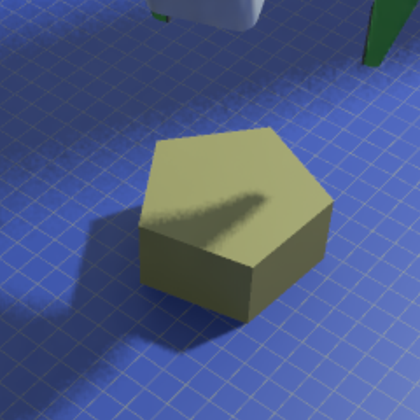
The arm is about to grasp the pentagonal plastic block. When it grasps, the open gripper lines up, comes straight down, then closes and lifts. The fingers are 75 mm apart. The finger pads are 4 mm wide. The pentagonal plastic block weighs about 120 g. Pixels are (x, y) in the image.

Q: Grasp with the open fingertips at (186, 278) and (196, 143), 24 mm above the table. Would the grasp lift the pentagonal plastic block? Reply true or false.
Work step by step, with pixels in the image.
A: Way in: clear.
The fingers overlap it by 11 mm from their tips.
Width at the pads: 60 mm
Once gripped, the pads press on it about 20° from head-on.
Weight: about 120 g
Center of mass: (228, 220), 15 mm horizontally from the middle of where it's gripped
The pads can hold that.
Answer: true
